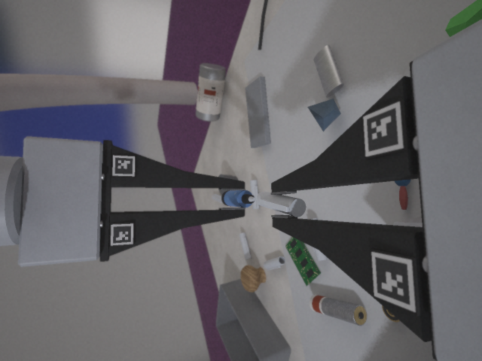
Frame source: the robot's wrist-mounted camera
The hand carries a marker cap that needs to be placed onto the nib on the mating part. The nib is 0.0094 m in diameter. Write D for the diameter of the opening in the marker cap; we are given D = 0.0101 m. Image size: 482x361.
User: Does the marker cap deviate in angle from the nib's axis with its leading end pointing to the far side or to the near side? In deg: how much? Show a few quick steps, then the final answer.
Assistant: Leading end at (263, 198)
30 mm back along its center line: (283, 204)
If it were straight, that would be at (283, 199)
The difference has a component of 0.8 px to the far side
At about 1.24 px/mm, that's 0.8 / 1.24 = 0.6 mm
Its rear end leans asin(0.6 / 30) = 1° that way, so its leading end points to the near side
So: 1° to the near side
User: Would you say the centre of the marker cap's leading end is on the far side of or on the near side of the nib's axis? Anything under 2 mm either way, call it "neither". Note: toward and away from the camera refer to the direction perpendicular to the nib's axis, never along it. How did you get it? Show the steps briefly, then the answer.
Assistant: Leading end at (263, 198), nib at (254, 199)
Gap along the axis ≈ 23.1 mm
Pushed straight on, it lands at (250, 198)
Its miss has a component of 3.8 px to the near side
Scale that way ≈ 1.03 px/mm
Offset = 3.8 / 1.03 = 3.7 mm
So: Near side
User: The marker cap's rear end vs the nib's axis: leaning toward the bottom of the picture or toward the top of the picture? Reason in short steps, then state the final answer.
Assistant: Leading end at (263, 198)
30 mm back along its center line: (283, 204)
If it were straight, that would be at (283, 199)
The difference has a component of 4.9 px toward the bottom of the picture
At about 1.45 px/mm, that's 4.9 / 1.45 = 3.4 mm
Its rear end leans asin(3.4 / 30) = 7° that way, so its leading end points toward the top of the picture
So: Down
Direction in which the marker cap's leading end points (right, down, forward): [-0.40, -0.06, 0.91]
